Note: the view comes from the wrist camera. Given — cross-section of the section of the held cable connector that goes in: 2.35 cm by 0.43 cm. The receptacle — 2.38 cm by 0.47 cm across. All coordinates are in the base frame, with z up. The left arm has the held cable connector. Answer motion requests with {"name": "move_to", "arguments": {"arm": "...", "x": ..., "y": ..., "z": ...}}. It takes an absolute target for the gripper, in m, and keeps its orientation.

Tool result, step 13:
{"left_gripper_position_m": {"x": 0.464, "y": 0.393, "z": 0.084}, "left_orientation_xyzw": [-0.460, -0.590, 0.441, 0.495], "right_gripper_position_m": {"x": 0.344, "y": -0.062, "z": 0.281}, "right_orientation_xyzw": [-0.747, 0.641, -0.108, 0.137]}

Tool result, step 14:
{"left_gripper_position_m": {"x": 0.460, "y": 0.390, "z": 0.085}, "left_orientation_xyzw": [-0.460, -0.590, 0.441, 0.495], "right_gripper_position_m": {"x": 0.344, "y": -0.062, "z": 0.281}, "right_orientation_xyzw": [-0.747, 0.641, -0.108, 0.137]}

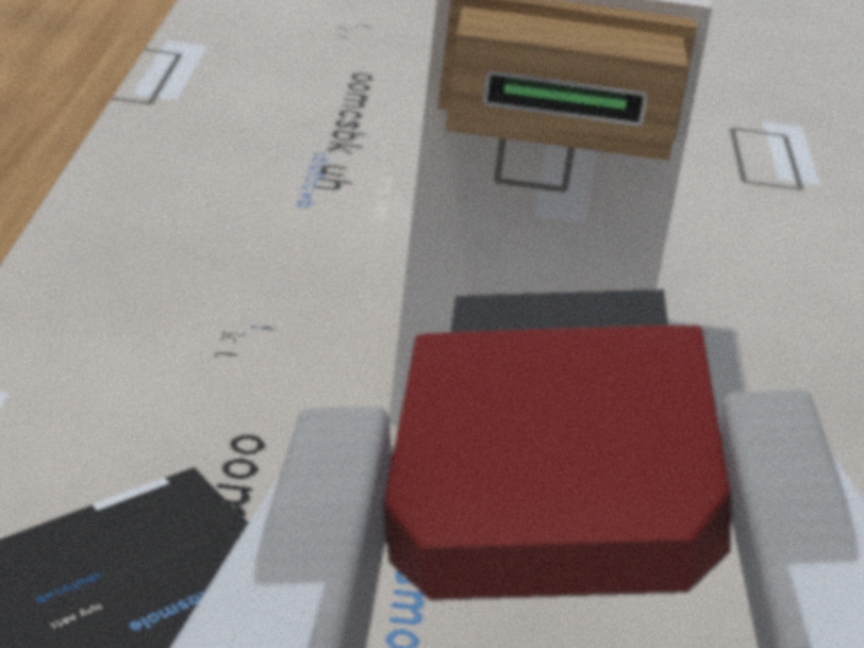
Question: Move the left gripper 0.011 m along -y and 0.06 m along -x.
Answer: {"name": "move_to", "arguments": {"arm": "left", "x": 0.400, "y": 0.379, "z": 0.085}}
